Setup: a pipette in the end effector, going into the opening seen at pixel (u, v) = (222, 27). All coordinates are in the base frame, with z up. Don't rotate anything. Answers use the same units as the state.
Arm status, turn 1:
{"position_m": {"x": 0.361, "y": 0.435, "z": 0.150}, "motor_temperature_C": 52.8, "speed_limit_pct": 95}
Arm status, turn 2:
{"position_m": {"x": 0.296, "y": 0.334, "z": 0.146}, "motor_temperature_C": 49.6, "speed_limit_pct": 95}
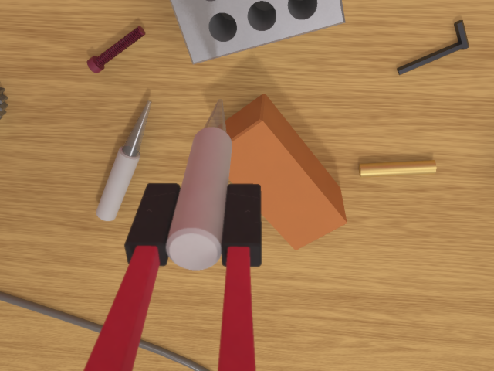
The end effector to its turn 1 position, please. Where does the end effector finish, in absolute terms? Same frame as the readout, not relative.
{"x": 0.361, "y": 0.435, "z": 0.150}
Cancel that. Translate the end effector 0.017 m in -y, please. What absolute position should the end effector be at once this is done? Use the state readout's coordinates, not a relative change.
{"x": 0.296, "y": 0.317, "z": 0.146}
